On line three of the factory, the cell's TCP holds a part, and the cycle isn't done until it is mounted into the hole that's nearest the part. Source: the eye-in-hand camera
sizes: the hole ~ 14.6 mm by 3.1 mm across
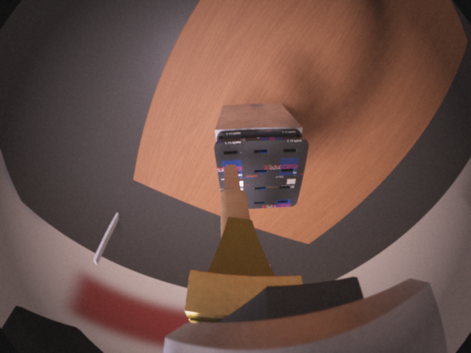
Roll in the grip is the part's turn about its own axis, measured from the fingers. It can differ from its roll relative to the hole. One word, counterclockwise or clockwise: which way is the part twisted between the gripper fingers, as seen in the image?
counterclockwise
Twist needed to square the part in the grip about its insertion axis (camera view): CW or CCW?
CW
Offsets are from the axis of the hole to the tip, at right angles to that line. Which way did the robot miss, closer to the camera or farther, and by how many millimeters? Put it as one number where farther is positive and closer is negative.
-2.8 mm
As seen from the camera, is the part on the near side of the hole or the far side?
near
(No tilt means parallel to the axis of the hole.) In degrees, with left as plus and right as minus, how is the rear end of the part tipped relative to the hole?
-5°
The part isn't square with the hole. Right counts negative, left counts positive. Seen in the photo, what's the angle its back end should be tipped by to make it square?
5°
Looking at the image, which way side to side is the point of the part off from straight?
Left
